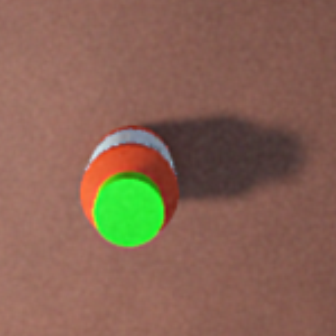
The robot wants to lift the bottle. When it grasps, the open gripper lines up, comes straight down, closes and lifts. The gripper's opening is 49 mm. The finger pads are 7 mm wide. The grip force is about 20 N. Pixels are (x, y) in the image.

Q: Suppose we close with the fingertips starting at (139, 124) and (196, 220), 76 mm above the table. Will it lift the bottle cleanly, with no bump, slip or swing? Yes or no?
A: No
